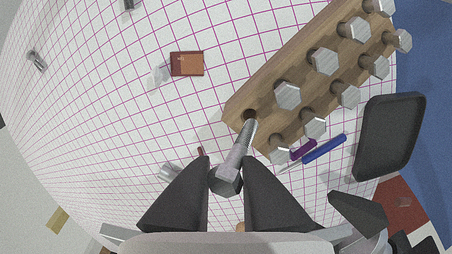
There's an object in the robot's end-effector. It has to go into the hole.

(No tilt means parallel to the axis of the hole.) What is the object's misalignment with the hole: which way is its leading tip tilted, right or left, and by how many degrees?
Right, 15 degrees

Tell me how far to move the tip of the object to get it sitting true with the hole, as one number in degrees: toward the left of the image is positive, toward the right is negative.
15°

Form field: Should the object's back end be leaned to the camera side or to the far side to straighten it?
The back end should be leaned 3° to the camera side.
